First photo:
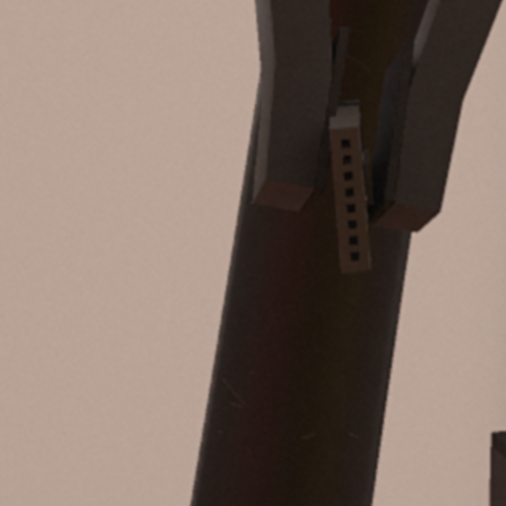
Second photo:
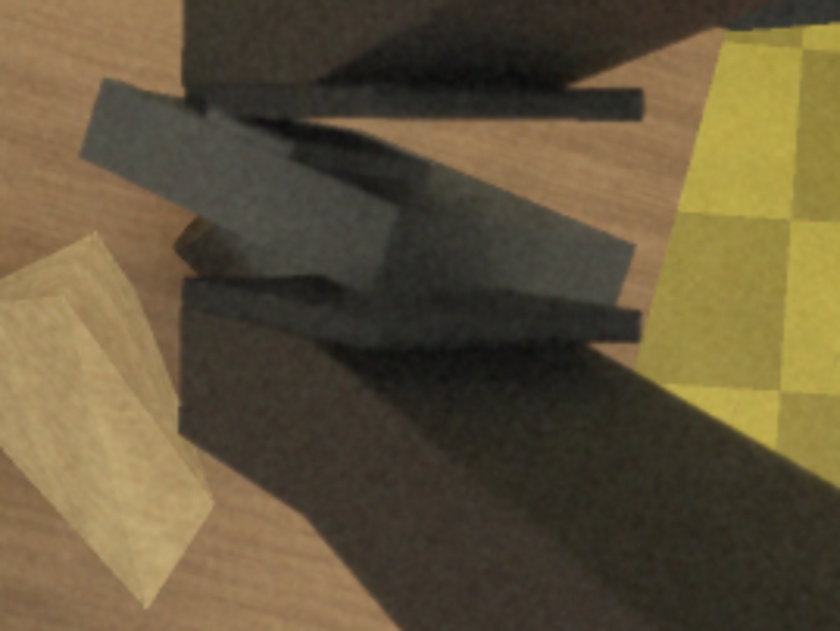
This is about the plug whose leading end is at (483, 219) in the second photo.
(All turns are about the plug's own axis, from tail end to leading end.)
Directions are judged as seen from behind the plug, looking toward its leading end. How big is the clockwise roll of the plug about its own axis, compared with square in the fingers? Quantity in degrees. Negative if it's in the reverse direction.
17.1

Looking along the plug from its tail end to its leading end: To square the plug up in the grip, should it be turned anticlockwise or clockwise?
Anticlockwise

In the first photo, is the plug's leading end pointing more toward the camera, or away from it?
Toward
